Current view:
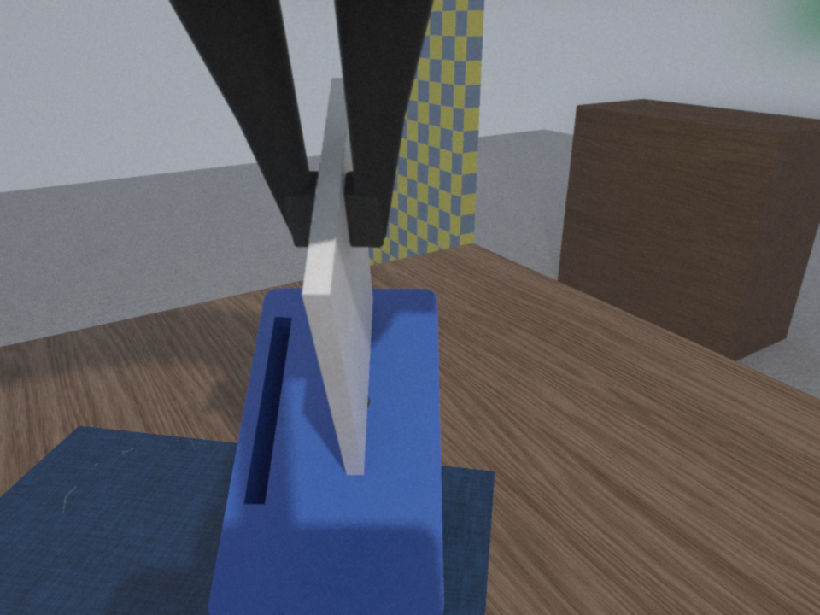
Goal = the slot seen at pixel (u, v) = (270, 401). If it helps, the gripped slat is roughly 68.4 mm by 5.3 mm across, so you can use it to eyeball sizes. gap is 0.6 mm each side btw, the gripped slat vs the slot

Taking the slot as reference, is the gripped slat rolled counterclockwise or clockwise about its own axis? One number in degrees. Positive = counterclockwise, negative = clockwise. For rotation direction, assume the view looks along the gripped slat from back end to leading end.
0

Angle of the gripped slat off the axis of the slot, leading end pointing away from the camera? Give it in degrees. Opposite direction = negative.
0

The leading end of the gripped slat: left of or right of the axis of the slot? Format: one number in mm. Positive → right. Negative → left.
+31

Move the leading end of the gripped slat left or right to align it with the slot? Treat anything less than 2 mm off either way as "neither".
Left
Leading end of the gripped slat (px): x=361, y=379
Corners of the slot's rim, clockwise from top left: x=274, y=317, x=292, y=317, x=265, y=504, x=243, y=504
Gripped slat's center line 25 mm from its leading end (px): x=355, y=340
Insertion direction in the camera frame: [0.01, 0.58, 0.81]

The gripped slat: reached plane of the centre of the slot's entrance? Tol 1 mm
Yes
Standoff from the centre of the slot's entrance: 0 mm
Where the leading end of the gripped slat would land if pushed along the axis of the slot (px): x=361, y=379
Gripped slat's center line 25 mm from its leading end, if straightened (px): x=355, y=340
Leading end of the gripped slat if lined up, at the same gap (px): x=270, y=401
